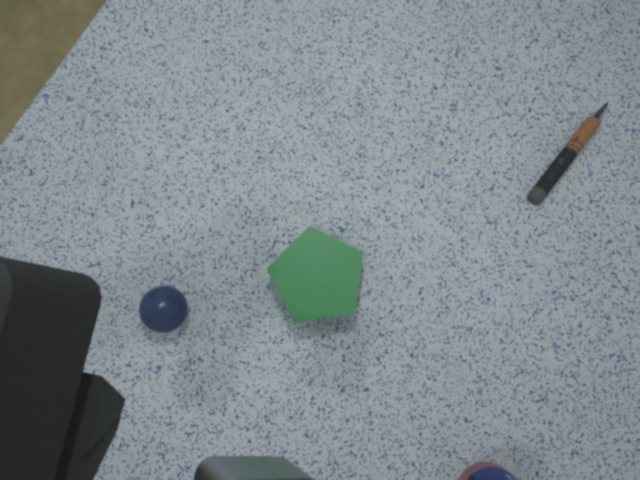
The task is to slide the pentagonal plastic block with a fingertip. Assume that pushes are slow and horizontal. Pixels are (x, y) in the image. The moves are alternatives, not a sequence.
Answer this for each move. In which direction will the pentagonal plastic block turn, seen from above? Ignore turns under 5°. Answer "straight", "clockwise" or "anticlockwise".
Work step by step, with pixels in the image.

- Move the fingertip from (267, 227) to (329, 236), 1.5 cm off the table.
Center of mass: (317, 277)
Looking along the push, its line passes 3.3 cm left of the center of mass.
Pushing on the left turns it clockwise.
Answer: clockwise

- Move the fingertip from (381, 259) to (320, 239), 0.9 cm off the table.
Center of mass: (317, 277)
Looking along the push, its line passes 2.9 cm right of the center of mass.
Pushing on the right turns it counterclockwise.
Answer: anticlockwise
